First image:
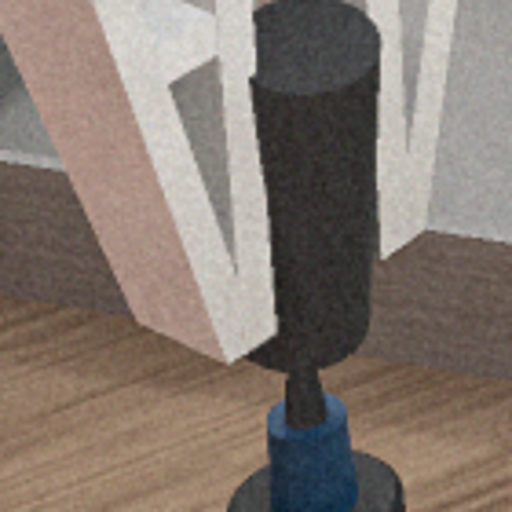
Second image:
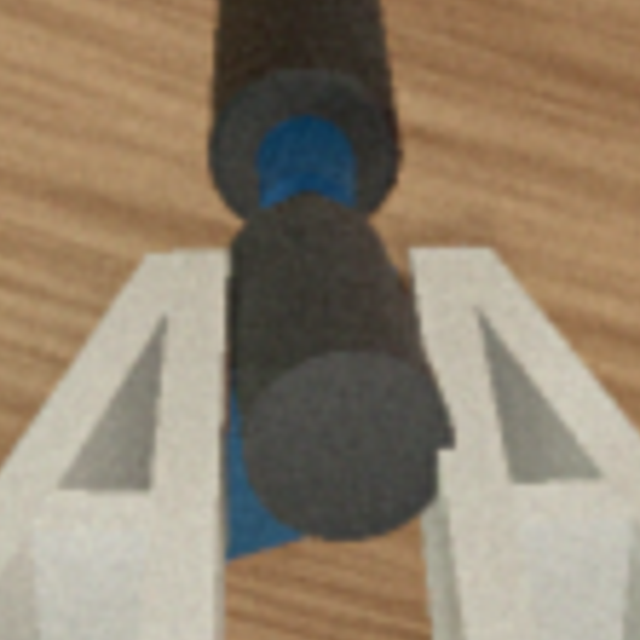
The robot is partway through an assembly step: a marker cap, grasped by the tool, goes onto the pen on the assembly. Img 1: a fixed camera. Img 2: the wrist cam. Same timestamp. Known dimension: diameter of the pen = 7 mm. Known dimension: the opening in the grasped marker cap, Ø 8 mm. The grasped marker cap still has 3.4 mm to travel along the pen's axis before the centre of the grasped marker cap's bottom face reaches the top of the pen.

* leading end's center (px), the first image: [299, 324]
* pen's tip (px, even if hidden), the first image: [300, 359]
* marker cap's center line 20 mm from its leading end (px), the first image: [304, 141]
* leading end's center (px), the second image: [306, 274]
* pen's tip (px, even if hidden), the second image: [309, 250]
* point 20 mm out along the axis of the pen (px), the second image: [315, 411]
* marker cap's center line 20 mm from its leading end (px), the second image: [332, 381]
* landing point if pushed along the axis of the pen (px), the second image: [305, 250]
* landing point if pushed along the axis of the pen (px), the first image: [303, 358]
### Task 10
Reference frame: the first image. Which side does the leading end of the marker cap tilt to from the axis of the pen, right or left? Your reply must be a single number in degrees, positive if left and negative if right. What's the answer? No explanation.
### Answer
4.8
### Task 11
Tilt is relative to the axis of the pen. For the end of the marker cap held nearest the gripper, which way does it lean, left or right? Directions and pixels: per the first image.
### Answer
right
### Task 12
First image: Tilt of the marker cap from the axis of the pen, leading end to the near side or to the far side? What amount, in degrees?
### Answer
10.7° to the far side
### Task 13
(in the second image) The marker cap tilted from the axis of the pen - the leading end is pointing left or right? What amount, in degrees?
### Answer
3.6° left
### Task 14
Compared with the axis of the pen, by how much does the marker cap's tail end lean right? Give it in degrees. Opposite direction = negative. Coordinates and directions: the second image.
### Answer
3.6
